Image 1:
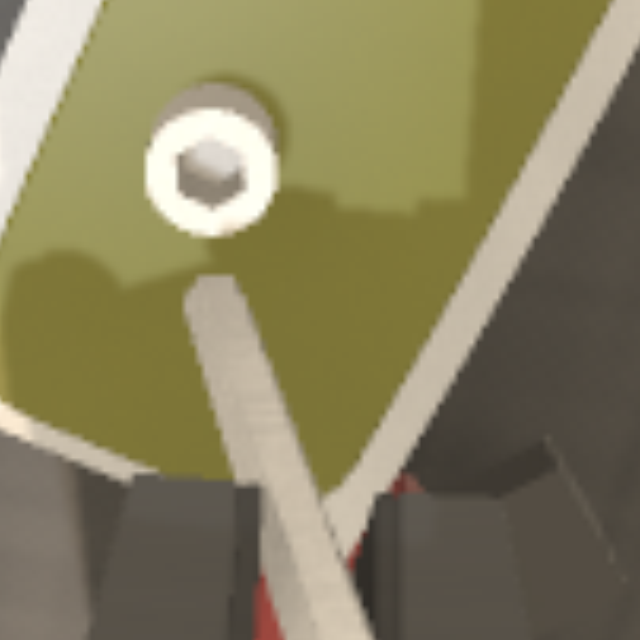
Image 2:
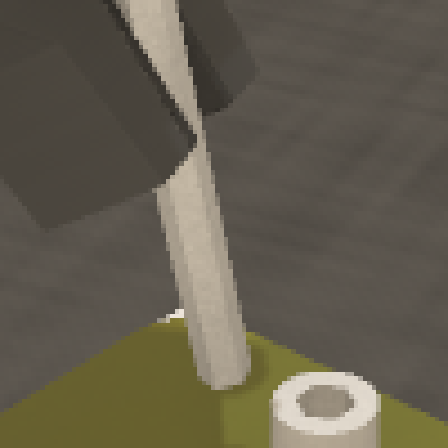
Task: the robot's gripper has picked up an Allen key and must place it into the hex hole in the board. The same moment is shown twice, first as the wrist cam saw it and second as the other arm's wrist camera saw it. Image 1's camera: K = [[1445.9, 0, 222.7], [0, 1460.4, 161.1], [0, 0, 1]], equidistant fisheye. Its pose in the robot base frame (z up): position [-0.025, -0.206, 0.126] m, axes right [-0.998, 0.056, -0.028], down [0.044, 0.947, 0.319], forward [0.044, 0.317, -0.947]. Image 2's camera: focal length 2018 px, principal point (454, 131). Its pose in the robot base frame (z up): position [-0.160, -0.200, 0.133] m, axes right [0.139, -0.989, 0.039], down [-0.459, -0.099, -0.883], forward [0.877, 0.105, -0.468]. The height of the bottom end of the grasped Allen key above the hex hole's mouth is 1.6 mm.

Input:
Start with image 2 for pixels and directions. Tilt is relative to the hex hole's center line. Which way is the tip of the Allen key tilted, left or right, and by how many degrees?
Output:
Right, 8 degrees
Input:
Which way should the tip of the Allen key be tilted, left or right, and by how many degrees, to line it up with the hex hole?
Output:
Left, 8 degrees
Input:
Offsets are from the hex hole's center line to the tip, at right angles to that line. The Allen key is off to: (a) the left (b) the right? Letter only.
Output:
a
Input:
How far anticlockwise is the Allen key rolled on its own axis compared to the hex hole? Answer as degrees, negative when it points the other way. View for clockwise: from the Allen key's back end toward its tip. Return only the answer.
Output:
20
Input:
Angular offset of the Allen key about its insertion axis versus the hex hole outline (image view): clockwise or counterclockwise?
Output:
counterclockwise
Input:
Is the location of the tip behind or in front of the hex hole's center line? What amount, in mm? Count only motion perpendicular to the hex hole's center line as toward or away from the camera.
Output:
2 mm behind
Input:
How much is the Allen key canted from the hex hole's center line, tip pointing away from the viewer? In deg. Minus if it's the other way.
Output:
10
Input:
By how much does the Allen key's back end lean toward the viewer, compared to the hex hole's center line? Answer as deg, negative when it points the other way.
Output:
10
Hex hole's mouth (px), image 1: (210, 173)
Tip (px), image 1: (213, 299)
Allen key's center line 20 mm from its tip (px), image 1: (268, 461)
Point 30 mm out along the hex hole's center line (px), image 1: (189, 368)
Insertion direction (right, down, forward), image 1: [0.03, -0.32, 0.95]
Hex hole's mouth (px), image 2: (325, 401)
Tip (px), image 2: (225, 373)
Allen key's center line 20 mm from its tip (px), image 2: (186, 196)
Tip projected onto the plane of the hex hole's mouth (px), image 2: (225, 388)
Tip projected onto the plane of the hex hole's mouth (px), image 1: (214, 290)
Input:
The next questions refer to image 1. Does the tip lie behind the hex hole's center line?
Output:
Yes
